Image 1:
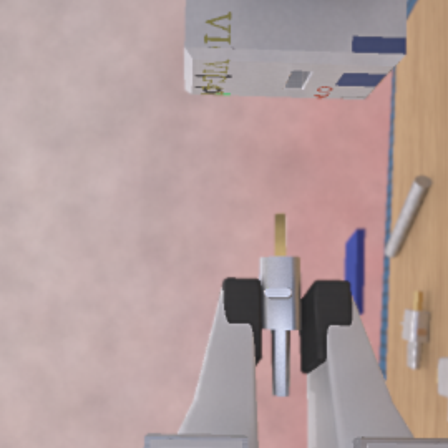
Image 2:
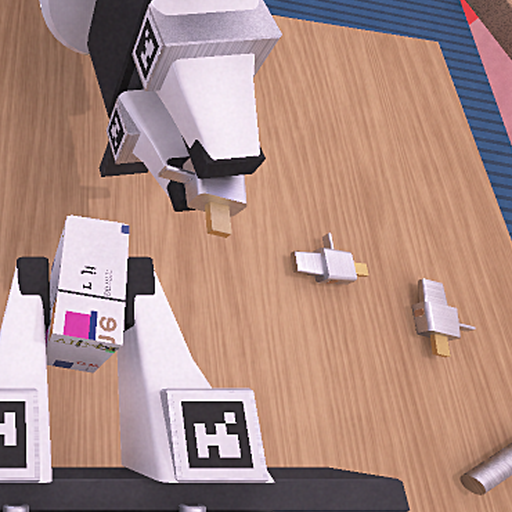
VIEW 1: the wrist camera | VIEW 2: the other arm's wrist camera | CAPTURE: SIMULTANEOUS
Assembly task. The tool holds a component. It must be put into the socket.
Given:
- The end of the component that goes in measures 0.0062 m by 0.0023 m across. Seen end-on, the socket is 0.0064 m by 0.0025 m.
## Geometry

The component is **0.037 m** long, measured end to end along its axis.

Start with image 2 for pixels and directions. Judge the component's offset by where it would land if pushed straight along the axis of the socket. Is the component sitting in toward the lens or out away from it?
out
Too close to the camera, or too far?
Too far.
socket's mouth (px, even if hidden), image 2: [84, 248]
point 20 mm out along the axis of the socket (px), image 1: [295, 219]
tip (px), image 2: [219, 233]
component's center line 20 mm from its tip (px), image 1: [280, 310]
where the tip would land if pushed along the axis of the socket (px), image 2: [221, 277]
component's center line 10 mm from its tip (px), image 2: [216, 204]
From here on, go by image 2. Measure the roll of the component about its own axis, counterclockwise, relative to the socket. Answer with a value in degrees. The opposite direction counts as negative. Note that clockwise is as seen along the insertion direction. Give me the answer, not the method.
12
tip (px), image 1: [280, 216]
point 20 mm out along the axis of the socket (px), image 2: [90, 186]
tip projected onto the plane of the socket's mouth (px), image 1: [281, 152]
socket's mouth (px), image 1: [297, 80]
